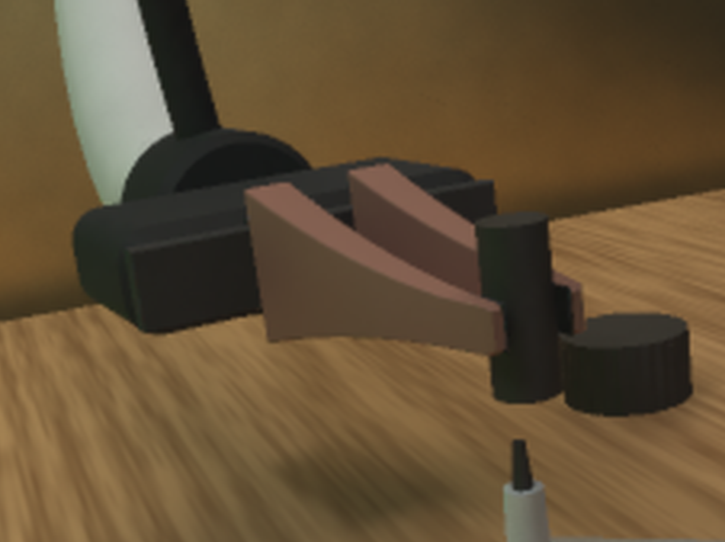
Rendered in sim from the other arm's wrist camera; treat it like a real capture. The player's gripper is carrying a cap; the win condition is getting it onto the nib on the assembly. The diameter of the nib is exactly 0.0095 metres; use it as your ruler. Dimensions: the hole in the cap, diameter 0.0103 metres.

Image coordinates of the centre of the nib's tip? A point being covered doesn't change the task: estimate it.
x=518, y=441

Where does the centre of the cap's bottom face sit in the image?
x=528, y=393

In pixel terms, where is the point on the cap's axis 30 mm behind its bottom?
x=513, y=246

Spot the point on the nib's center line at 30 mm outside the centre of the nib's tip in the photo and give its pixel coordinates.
x=504, y=300

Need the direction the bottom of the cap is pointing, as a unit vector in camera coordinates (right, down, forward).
[0.10, 0.95, 0.29]

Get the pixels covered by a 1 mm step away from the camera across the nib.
1.7

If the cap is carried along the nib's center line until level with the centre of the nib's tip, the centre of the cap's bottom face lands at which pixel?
x=533, y=447

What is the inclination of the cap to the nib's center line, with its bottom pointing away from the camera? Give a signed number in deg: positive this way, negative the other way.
0.0

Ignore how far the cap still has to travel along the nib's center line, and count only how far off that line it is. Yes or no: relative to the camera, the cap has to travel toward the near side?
No

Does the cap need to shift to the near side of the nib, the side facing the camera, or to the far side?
far

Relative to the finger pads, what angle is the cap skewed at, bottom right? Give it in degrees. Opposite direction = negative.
0.0
